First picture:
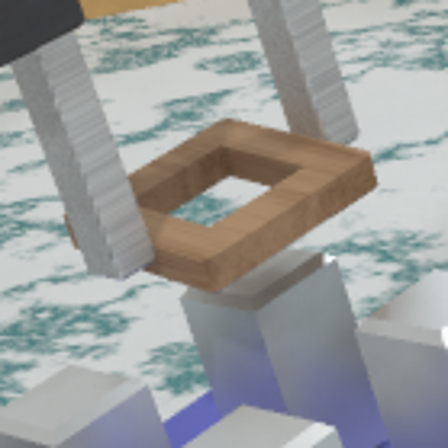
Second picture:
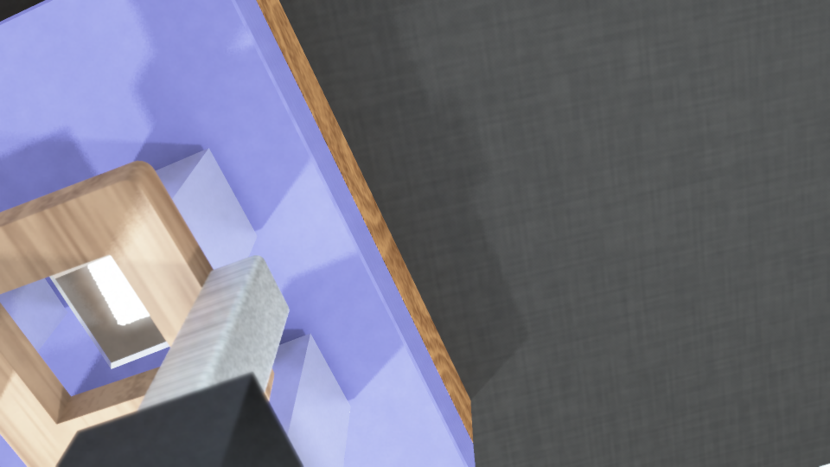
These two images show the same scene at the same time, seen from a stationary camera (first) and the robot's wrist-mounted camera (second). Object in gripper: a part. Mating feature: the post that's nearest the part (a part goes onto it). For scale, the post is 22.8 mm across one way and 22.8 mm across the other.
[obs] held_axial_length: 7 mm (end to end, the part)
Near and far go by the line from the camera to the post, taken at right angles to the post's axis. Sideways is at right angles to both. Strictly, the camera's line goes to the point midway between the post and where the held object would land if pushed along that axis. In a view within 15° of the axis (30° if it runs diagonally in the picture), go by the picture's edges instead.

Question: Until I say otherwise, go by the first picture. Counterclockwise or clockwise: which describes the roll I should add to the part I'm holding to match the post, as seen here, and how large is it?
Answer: Counterclockwise, 2°.
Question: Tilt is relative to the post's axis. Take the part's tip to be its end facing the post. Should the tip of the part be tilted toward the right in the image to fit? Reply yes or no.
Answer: yes
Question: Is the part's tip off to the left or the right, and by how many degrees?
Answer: The left, 2°
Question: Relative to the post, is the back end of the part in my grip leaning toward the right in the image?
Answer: Yes
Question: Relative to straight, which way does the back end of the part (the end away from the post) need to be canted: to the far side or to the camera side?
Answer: Far side
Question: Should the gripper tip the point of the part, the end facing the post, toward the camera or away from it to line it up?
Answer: Toward the camera
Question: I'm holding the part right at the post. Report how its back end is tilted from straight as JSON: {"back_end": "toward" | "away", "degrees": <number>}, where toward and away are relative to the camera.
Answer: {"back_end": "toward", "degrees": 5}
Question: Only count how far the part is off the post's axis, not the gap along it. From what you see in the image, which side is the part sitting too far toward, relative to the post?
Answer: The left
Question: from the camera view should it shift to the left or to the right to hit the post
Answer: to the right
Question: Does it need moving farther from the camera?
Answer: No.
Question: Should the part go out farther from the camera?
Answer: No
